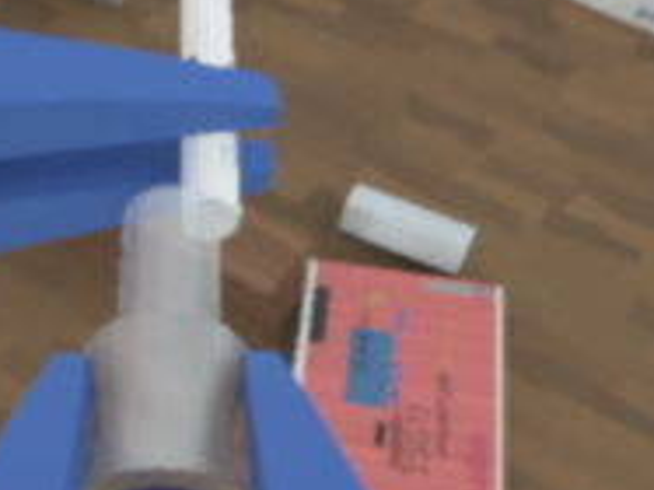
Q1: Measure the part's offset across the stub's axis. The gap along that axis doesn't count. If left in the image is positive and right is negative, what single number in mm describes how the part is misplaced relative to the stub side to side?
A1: +4.8 mm
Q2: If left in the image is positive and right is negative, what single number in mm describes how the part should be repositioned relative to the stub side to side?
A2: -4.8 mm
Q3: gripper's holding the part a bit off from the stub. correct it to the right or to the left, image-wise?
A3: to the right
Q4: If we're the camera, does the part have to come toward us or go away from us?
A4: away from us
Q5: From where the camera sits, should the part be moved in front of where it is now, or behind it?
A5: behind
